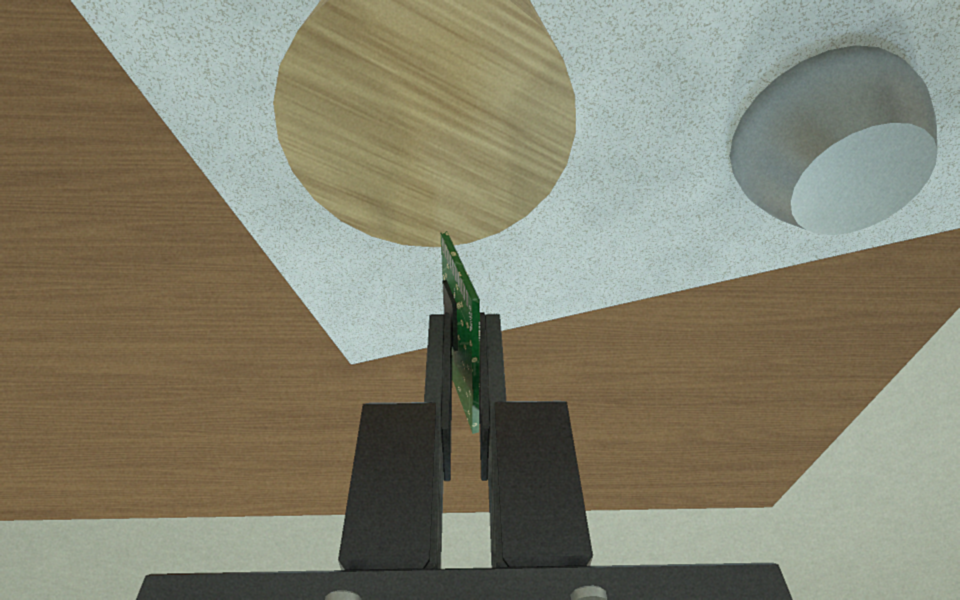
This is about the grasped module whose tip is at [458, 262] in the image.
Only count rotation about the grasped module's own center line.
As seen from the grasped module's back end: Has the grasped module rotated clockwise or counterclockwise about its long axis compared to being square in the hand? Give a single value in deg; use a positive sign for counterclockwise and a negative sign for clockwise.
-16
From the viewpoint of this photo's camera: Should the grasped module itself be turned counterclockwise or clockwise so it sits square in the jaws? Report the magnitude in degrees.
Clockwise, 16°
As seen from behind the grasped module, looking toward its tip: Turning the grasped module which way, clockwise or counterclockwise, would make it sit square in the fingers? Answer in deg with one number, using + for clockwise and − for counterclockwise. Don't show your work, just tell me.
-16
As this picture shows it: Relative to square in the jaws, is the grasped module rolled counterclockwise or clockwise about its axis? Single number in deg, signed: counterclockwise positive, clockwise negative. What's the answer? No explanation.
+16
